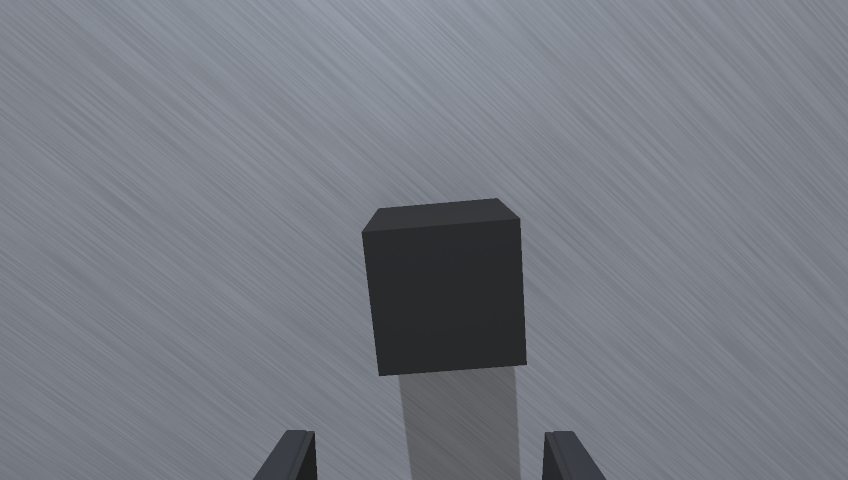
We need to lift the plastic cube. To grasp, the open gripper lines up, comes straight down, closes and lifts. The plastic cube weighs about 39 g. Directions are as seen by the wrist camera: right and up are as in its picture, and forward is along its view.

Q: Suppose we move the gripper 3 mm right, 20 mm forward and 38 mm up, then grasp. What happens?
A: It's held firmly, and lifts cleanly.
